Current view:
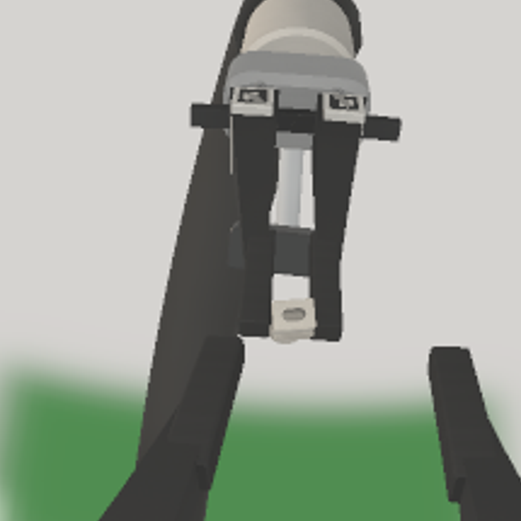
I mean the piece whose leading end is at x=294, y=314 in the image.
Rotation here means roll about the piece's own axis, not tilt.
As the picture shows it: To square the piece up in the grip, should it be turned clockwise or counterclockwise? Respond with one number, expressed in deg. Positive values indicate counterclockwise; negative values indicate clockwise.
-8
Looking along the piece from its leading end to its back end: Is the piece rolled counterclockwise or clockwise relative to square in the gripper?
Counterclockwise
